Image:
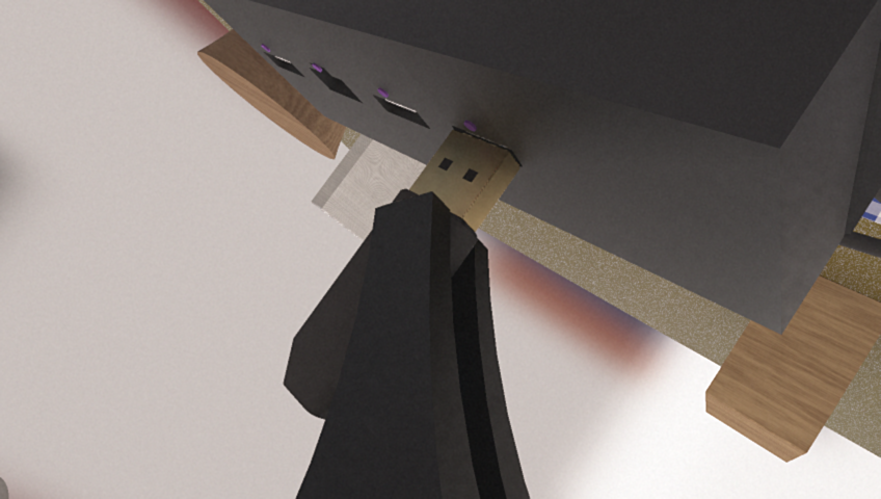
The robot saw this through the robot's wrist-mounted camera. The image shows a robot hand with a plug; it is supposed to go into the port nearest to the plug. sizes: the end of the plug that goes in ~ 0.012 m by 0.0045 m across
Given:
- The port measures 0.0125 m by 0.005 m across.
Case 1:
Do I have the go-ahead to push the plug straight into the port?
Yes. It's lined up and straight, so slide it straight in.

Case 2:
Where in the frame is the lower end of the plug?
(486, 147)

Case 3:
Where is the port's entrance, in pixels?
(486, 145)

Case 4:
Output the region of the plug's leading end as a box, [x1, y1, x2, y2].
[452, 127, 521, 167]

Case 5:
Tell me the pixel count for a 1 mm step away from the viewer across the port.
1.9

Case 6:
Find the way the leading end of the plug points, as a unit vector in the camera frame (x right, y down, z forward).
[0.57, -0.81, 0.09]

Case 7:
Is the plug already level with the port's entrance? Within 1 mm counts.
Yes

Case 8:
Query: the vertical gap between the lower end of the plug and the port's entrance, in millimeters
0.2 mm

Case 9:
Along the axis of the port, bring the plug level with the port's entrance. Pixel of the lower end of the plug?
(486, 146)
